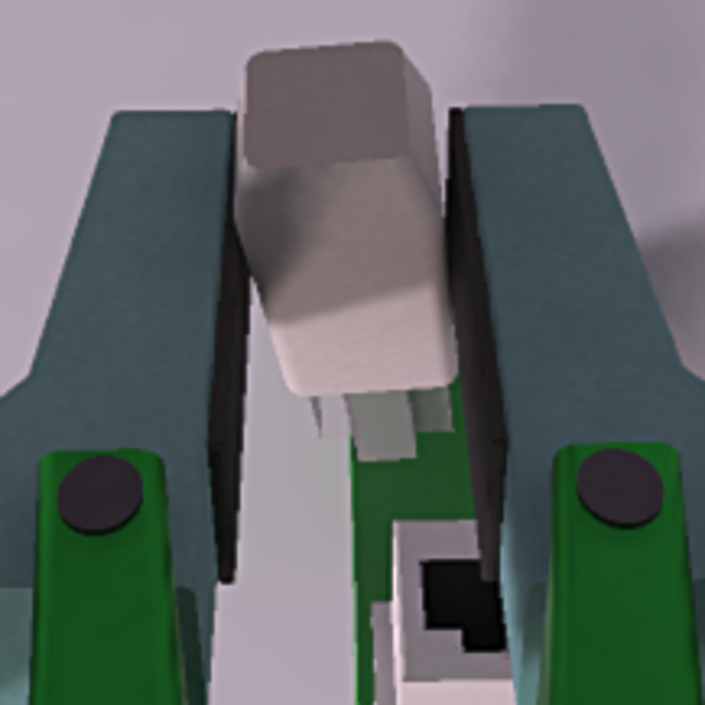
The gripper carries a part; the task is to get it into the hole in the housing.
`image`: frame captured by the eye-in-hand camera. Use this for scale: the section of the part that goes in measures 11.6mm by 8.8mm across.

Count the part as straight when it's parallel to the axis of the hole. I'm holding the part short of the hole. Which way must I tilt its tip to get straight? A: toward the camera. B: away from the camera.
A
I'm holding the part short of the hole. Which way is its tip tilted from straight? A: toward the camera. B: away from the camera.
B
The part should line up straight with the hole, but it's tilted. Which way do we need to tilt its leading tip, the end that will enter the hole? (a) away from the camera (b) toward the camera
b
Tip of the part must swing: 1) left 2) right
1
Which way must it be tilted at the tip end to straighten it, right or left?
left
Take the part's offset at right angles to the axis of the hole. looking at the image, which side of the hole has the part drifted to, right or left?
left
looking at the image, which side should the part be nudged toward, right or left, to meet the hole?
right
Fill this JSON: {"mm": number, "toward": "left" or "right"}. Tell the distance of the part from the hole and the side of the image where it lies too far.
{"mm": 10, "toward": "left"}
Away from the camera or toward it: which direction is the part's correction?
Toward the camera.
